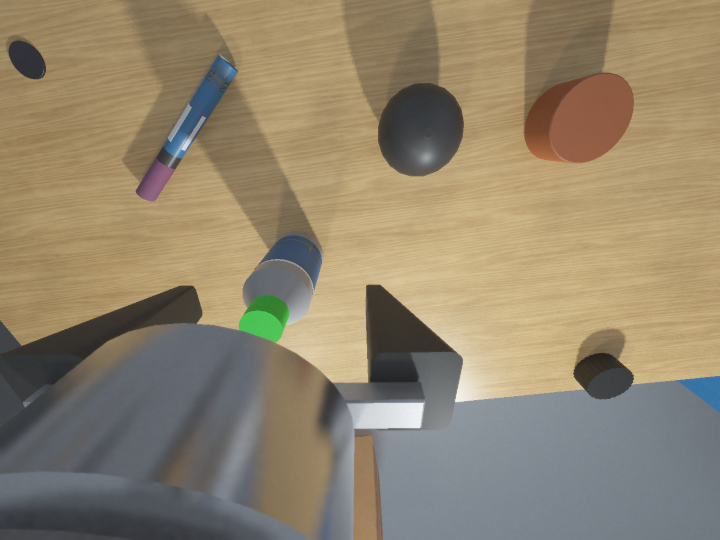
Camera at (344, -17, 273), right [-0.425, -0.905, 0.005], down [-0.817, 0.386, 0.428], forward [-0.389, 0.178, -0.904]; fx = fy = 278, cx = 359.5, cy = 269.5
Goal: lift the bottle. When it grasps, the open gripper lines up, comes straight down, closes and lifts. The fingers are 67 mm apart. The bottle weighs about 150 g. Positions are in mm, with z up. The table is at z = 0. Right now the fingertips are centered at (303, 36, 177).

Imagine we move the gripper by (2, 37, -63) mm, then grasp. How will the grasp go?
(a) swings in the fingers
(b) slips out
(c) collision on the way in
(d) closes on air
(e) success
d
